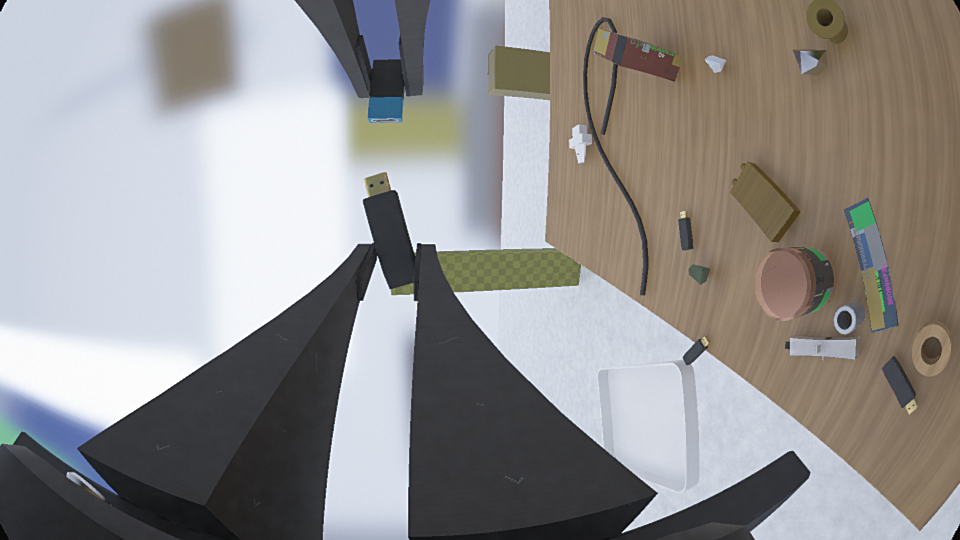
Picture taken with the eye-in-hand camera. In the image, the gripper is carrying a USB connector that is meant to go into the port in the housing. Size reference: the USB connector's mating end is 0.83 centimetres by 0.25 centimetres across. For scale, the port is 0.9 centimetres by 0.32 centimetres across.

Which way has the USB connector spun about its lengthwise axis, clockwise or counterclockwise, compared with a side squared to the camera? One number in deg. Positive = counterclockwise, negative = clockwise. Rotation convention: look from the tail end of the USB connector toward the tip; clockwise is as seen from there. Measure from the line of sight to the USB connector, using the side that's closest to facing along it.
7

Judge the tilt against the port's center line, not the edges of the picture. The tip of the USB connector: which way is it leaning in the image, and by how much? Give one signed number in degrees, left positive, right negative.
16°

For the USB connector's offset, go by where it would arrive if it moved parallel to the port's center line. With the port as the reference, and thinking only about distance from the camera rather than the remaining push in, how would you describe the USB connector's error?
Closer to the camera than the target

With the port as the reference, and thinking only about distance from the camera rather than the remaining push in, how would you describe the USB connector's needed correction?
Further from the camera
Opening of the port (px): (385,120)
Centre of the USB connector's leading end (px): (374,175)
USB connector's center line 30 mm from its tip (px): (398,260)
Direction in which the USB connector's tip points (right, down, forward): [-0.25, -0.95, -0.17]
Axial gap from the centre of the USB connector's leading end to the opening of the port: 21.4 mm
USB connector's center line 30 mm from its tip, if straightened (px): (373,264)
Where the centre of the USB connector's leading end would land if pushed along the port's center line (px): (378,114)
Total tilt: 16°
